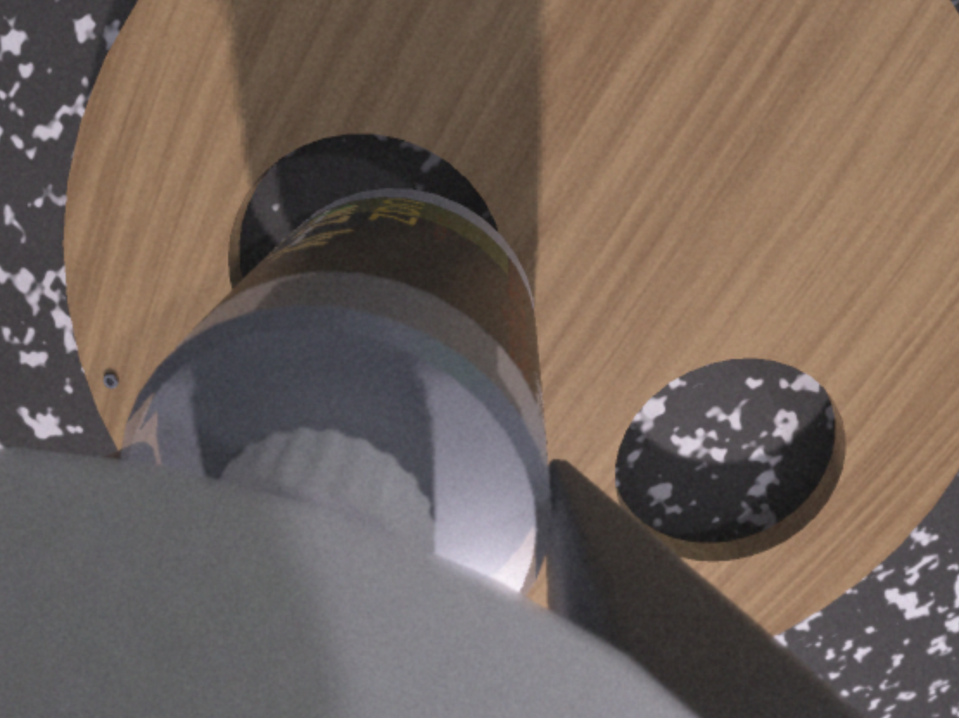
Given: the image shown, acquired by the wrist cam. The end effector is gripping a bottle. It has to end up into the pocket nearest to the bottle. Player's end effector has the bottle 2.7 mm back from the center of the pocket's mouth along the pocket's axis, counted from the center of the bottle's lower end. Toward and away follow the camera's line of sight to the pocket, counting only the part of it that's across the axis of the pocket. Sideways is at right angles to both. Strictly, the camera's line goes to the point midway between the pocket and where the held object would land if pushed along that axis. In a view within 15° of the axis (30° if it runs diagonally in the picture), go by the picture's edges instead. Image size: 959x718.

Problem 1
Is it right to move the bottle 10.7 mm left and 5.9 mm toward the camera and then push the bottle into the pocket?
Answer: Not yet. Tilt the bottle's back end 2 degrees away from the camera, pivoting on its leading end. Then make that move, and slide it straight in.
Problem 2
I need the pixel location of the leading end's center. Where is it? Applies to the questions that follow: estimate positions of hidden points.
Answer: [397, 320]
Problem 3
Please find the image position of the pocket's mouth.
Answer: [362, 272]
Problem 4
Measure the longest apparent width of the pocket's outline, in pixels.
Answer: 279 px
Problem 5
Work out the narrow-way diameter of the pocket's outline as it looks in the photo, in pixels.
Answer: 258 px
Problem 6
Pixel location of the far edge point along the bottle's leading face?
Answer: [354, 420]
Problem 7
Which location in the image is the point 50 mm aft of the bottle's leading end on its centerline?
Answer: [355, 435]
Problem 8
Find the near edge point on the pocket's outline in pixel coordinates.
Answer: [416, 144]
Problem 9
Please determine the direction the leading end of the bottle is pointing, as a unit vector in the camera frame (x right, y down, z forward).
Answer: [0.08, -0.55, 0.83]
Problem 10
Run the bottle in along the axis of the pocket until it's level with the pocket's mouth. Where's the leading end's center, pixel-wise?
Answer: [399, 315]
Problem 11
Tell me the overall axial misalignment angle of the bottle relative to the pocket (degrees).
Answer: 2 degrees
